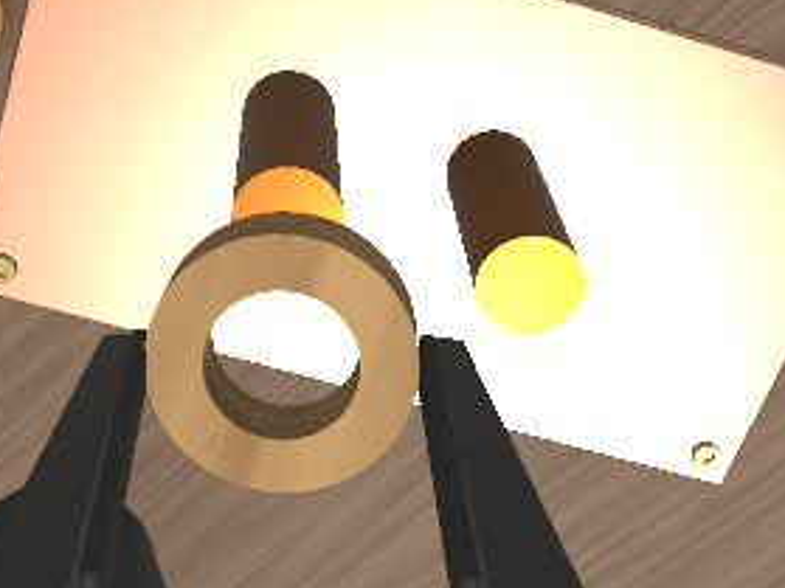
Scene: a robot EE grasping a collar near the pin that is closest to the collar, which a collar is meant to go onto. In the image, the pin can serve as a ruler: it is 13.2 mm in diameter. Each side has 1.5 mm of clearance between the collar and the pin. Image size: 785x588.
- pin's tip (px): (287, 219)
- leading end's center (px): (287, 336)
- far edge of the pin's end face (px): (286, 269)
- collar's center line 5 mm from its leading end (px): (283, 352)
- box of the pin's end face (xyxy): [231, 167, 343, 269]
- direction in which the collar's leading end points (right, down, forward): [0.06, -0.27, 0.96]
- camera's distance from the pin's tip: 15.8 cm
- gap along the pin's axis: 16 mm
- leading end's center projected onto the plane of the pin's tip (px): (287, 270)
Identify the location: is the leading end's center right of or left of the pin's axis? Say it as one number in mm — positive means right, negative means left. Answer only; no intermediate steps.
0
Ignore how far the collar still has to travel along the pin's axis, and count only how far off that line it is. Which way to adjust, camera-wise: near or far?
Near.
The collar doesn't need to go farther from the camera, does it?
No, it doesn't.
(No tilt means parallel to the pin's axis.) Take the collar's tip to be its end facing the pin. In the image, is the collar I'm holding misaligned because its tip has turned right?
Yes
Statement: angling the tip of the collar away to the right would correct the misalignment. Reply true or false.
false
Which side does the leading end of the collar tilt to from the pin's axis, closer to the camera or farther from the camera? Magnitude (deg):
farther, 9.0°
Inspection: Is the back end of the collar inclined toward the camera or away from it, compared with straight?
The back end is inclined 9.0° toward the camera.
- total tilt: 9.7°
